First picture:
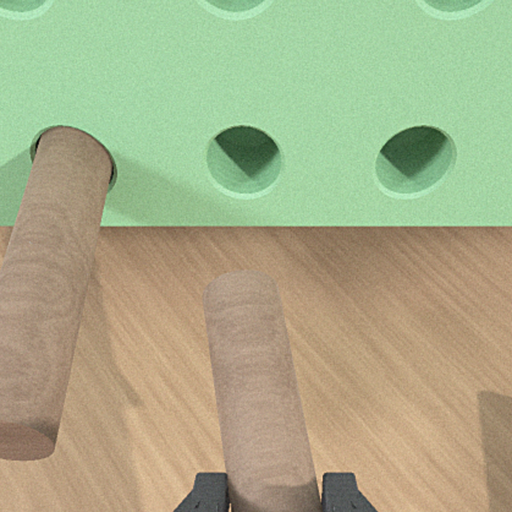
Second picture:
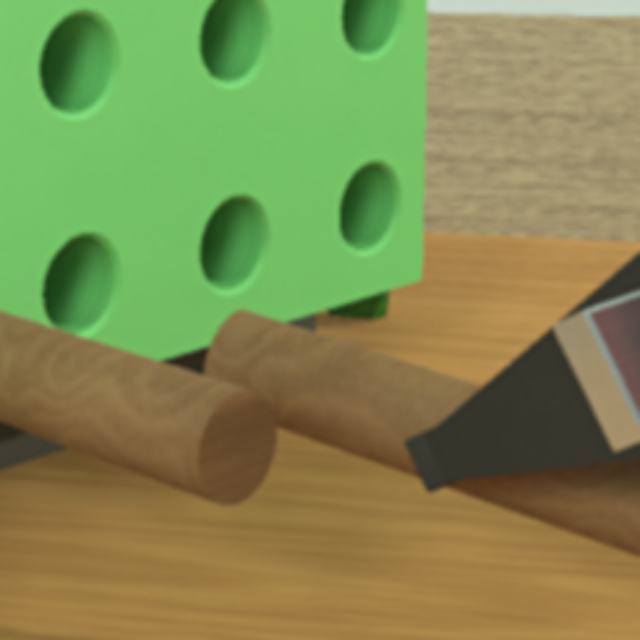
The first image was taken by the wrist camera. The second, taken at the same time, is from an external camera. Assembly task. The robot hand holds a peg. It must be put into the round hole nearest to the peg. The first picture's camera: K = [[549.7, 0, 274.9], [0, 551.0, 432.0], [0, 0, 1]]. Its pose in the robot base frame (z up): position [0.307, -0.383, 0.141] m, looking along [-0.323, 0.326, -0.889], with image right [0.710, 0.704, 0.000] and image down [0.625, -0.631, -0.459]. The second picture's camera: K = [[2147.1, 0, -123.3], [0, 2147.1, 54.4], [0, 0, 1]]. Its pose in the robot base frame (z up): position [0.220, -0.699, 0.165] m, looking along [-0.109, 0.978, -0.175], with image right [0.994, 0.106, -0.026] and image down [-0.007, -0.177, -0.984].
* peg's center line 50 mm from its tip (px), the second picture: (491, 445)
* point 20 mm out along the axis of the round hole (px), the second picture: (158, 308)
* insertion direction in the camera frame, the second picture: [-0.62, -0.12, 0.77]
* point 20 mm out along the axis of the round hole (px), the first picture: (241, 220)
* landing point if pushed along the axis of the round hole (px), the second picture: (82, 312)
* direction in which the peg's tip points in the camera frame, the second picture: [-0.74, -0.20, 0.64]
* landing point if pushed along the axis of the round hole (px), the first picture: (245, 182)
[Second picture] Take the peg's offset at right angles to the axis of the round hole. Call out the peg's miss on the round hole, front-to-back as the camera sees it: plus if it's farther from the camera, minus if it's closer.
+2.0 mm
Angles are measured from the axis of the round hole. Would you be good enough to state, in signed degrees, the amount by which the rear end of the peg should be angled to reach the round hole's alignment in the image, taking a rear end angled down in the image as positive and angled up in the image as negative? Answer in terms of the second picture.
-2°
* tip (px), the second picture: (232, 357)
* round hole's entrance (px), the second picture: (82, 286)
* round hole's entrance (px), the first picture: (244, 164)
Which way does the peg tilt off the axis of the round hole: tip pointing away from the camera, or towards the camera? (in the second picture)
towards
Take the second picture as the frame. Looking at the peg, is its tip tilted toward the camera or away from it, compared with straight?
toward
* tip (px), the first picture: (240, 295)
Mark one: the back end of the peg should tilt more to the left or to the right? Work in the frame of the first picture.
left
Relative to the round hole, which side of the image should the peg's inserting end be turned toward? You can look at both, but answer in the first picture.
Right
